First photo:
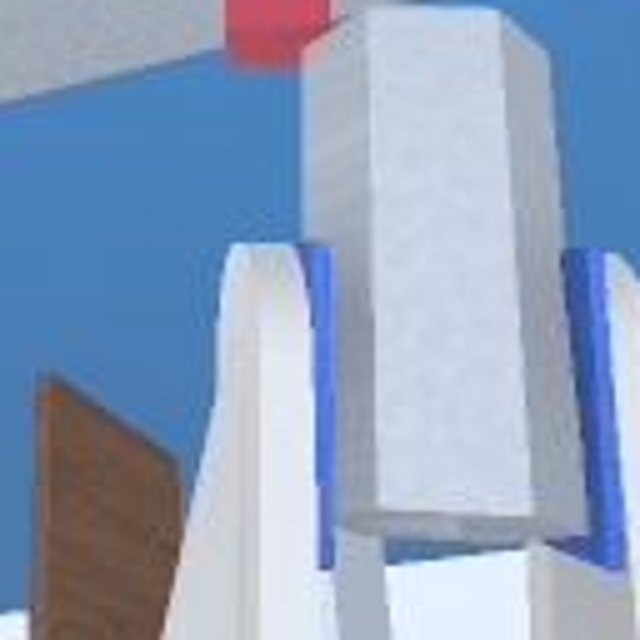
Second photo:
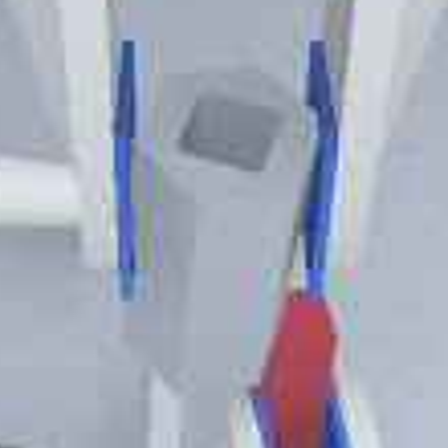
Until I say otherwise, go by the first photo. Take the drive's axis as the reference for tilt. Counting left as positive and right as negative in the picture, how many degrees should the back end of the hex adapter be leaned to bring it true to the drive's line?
-4°

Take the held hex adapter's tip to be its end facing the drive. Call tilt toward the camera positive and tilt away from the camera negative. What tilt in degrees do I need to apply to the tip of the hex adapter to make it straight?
+2°

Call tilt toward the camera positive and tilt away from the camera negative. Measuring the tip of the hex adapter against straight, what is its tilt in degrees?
-2°

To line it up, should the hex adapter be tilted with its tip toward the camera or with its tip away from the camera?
Tilt it 2° with its tip toward the camera.

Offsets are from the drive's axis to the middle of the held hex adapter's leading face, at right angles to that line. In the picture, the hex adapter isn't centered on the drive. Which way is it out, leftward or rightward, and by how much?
Rightward, 13.2 mm

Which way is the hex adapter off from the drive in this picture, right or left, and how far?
Right, 13.2 mm

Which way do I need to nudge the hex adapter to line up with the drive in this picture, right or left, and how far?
Left, 13.2 mm

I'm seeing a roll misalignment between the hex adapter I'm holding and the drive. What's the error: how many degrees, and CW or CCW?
29° CW
